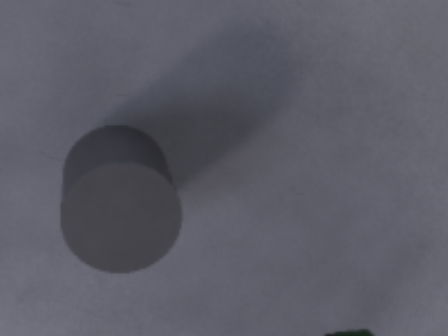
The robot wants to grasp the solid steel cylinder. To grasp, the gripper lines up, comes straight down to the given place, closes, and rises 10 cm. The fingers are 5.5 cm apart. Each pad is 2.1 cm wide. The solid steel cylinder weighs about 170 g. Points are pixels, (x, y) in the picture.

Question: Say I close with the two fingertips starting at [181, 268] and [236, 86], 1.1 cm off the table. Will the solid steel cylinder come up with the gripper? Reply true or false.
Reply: false
